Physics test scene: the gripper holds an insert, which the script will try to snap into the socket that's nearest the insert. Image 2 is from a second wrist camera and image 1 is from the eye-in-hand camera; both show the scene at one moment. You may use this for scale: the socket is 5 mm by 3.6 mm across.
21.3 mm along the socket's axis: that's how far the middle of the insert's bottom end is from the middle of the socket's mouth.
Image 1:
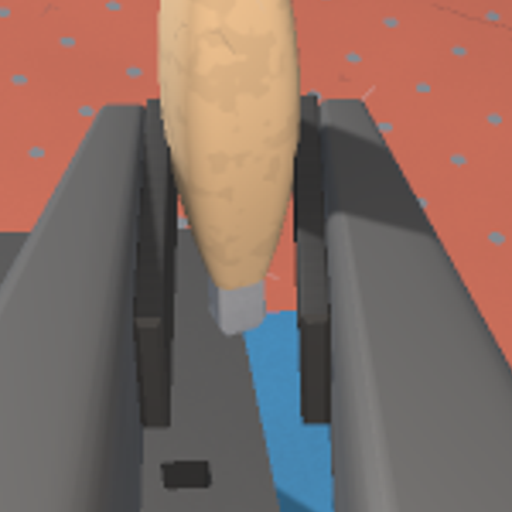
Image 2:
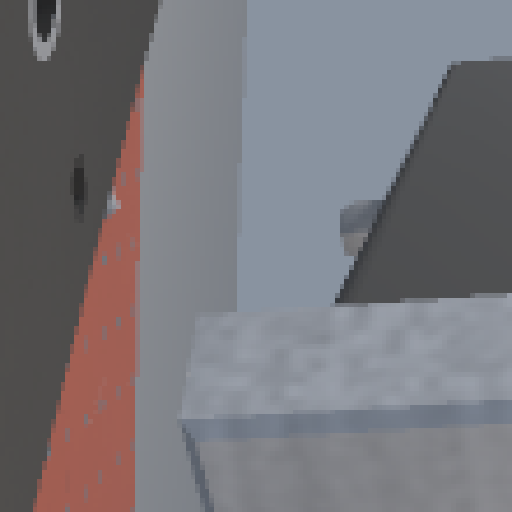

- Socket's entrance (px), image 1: (186, 474)
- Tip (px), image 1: (238, 324)
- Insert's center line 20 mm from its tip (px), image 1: (231, 153)
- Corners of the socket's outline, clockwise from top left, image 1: (160, 462), (208, 460), (213, 487), (164, 489)
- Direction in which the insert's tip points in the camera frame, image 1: [0.02, 0.79, 0.62]
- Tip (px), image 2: (343, 232)
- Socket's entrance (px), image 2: (79, 189)
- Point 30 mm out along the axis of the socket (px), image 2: (451, 207)
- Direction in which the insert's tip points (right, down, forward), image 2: [-1.00, 0.07, 0.04]
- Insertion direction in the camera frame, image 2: [-1.00, -0.05, 0.00]
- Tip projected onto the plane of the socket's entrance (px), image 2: (83, 219)
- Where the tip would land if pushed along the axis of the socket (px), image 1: (218, 475)
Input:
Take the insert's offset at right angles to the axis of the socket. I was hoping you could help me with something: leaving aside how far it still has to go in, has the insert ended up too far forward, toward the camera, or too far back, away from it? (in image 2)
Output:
back
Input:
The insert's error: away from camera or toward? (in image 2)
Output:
Away from the camera.
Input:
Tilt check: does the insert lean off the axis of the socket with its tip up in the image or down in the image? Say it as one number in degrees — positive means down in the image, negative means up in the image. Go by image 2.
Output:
6.8
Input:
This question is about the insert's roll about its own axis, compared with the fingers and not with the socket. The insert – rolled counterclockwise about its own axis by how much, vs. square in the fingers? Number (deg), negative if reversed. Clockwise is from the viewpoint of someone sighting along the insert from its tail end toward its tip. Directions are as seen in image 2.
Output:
20.8
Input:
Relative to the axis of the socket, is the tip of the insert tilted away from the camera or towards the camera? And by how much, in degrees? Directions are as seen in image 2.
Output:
Away, 2.4°
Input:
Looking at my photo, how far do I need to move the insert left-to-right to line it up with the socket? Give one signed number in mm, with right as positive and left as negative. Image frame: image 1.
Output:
-3.2 mm
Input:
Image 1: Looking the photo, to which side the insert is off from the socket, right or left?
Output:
Right
